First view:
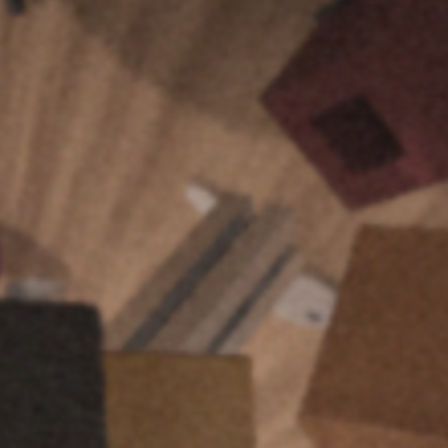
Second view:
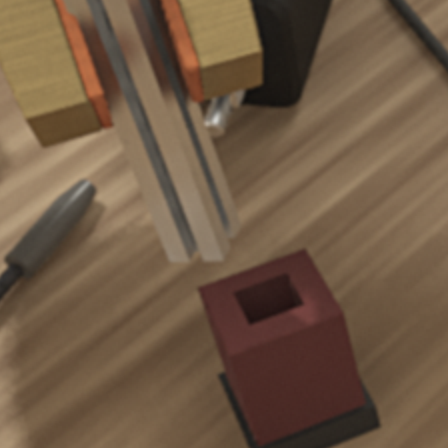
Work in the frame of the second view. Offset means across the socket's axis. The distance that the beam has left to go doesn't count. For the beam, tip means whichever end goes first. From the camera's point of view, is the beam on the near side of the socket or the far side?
The near side.

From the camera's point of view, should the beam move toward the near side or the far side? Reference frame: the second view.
Toward the far side.

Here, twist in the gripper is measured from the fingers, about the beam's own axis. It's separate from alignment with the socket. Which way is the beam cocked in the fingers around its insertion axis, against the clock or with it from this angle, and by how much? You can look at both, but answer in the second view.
With the clock, 30.5°

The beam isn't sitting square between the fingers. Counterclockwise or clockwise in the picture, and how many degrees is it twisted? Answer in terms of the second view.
Clockwise, 30.5°

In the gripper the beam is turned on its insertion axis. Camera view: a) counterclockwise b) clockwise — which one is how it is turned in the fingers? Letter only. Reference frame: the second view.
b

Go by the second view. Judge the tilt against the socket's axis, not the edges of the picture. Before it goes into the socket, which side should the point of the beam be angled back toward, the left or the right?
It should be angled back toward the left.

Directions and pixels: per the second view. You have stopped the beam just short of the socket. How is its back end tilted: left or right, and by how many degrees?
Left, 2.8°

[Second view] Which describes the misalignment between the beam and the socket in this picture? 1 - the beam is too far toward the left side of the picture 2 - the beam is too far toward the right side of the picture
1

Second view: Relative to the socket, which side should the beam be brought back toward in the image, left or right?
Right

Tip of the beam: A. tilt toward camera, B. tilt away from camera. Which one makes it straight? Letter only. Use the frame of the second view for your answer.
B

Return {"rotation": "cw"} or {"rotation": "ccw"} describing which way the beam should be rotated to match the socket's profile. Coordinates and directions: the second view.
{"rotation": "ccw"}

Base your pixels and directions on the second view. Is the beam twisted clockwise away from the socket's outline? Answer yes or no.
Yes

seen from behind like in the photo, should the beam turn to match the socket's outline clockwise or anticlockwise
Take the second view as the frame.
anticlockwise
